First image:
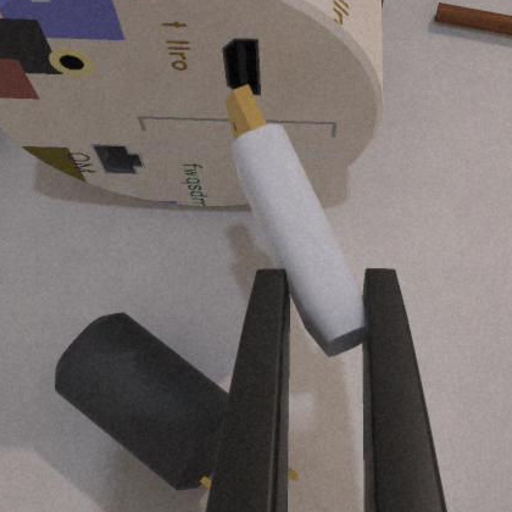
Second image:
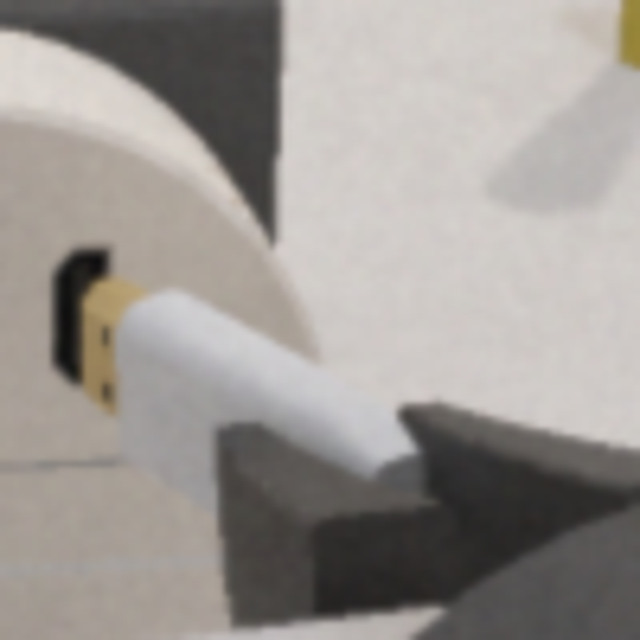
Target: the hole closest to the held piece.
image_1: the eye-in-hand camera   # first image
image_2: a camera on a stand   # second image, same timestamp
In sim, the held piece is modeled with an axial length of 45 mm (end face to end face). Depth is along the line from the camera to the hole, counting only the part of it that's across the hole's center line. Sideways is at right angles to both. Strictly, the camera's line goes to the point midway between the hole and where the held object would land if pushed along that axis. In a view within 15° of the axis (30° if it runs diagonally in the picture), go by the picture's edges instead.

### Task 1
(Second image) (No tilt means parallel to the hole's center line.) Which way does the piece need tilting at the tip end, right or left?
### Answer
Right
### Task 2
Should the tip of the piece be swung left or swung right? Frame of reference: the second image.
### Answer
It should be swung right.
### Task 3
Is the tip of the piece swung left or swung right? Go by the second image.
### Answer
It's swung left.
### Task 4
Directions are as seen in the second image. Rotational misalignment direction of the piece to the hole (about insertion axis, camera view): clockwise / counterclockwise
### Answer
counterclockwise
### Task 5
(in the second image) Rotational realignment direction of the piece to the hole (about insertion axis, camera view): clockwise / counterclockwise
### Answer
clockwise
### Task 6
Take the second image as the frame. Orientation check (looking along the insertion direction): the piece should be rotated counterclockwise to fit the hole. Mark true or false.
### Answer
False
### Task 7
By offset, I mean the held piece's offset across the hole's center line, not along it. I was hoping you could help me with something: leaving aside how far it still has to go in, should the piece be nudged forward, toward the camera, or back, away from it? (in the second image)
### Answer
back
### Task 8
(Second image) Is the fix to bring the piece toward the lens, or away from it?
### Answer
Away from the lens, 1 mm.
